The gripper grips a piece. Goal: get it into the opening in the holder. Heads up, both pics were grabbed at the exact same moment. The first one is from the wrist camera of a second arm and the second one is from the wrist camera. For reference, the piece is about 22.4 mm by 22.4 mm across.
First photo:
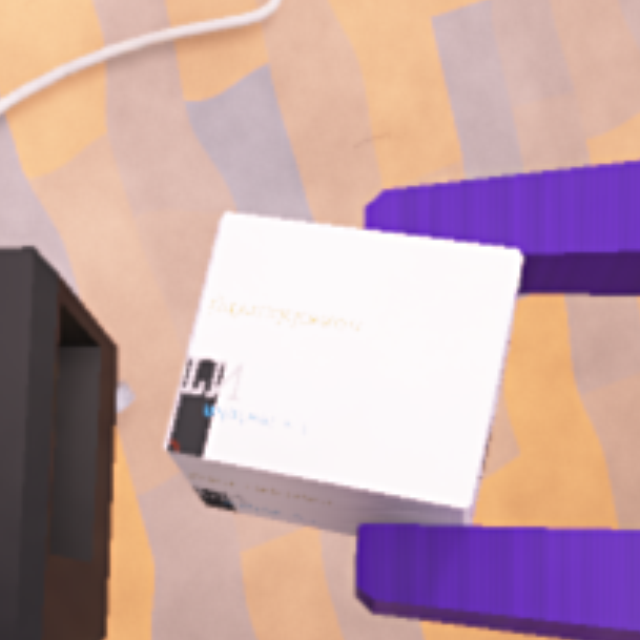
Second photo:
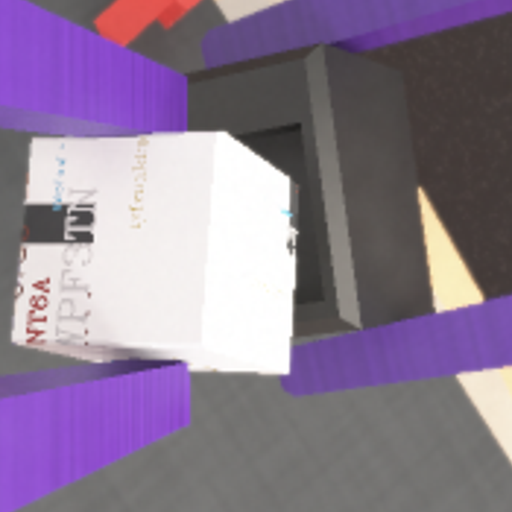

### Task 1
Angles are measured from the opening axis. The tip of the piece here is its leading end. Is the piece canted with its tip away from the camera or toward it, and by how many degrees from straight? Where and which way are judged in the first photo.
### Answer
Tip away from the camera, 7°
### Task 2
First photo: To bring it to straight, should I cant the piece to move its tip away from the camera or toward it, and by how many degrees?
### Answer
Tip toward the camera, 7°
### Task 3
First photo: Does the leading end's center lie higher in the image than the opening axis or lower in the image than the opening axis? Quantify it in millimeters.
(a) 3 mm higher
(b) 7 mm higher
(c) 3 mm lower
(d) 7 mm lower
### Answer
b
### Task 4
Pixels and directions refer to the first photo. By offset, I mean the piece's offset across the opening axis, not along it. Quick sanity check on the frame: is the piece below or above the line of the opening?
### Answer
Above
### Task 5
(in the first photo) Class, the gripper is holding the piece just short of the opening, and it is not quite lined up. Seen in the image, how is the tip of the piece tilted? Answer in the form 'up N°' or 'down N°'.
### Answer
up 9°
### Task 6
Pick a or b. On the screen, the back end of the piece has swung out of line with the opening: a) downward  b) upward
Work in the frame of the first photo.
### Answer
a
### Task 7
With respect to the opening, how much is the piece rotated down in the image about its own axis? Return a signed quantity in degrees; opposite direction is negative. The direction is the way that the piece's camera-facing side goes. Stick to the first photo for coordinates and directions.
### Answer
-8
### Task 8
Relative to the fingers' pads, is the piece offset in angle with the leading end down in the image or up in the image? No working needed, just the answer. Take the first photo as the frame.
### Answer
up
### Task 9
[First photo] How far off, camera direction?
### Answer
1 mm too close to the camera.
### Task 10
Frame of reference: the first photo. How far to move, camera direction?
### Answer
1 mm away from the camera.
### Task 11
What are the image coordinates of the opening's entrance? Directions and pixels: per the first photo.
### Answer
(77, 441)
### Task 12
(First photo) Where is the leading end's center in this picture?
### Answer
(210, 368)
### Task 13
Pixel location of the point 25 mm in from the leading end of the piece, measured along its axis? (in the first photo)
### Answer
(484, 413)
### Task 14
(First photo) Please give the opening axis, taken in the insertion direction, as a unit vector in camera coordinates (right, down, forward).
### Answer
[-0.97, -0.03, 0.25]
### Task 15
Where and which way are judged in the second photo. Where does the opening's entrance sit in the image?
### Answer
(231, 224)
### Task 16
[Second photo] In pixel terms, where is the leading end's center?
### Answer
(207, 278)
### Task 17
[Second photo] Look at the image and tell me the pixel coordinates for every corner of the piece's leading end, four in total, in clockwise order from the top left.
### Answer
(135, 193), (296, 190), (286, 370), (120, 363)
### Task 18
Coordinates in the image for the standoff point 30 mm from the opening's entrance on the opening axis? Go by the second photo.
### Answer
(113, 220)
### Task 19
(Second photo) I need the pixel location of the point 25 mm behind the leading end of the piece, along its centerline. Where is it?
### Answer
(116, 239)
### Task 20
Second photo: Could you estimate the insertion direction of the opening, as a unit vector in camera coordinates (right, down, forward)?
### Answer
[0.45, 0.02, 0.89]
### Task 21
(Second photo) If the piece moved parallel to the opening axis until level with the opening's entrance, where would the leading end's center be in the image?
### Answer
(253, 275)
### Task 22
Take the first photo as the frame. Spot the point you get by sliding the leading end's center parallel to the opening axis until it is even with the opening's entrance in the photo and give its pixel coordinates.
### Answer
(77, 366)
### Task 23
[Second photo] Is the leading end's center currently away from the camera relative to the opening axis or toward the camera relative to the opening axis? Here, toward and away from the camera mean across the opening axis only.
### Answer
toward
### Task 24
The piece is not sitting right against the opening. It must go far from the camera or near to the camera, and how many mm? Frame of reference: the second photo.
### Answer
Far from the camera, by 3 mm.
